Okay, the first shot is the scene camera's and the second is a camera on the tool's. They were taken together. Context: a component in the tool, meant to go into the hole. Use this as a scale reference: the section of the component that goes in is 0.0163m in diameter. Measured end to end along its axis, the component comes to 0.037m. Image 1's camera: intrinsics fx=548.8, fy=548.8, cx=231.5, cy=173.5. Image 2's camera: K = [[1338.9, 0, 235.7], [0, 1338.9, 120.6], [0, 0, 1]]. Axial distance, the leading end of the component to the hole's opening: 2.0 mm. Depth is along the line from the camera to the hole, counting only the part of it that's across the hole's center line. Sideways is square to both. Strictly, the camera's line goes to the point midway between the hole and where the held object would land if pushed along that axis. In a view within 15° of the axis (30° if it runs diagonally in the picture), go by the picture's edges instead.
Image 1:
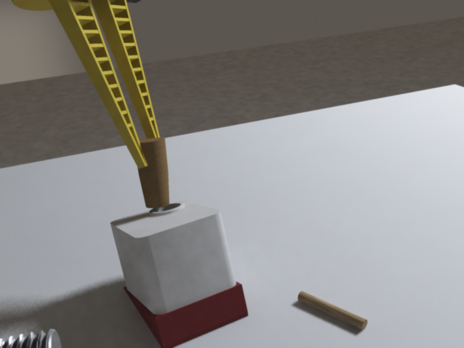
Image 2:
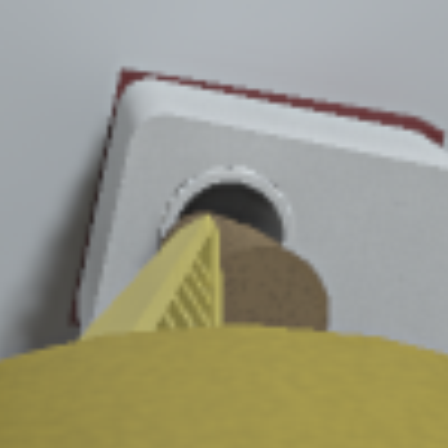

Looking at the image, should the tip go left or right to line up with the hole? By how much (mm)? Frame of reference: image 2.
Right, 4.9 mm
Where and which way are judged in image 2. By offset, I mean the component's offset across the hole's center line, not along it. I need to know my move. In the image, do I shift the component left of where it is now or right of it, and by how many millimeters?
Right of it, 4.9 mm
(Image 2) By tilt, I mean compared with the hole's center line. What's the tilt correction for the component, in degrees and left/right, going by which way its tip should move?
6° right
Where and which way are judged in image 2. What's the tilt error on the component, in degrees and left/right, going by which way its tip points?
6° left
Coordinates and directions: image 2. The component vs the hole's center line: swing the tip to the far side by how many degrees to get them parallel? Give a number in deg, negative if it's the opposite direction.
-1
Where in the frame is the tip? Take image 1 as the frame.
(157, 205)
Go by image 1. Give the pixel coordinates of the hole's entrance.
(166, 207)
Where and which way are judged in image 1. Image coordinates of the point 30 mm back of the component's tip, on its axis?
(150, 152)
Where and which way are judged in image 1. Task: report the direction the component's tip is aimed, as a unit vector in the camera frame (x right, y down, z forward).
[0.10, 0.98, 0.20]
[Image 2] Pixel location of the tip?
(201, 257)
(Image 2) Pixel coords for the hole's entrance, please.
(228, 236)
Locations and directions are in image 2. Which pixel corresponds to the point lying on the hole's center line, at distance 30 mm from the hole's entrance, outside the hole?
(258, 295)
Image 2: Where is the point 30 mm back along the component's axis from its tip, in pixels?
(248, 304)
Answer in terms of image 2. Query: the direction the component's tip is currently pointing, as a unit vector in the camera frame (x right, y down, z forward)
[-0.22, -0.10, 0.97]
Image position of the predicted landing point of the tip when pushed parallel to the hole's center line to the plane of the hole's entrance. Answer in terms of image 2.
(200, 253)
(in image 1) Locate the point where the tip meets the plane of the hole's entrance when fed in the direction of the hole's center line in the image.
(158, 208)
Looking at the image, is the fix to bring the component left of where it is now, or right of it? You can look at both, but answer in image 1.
The fix is to bring it right.
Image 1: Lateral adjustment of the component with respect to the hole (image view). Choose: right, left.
Right
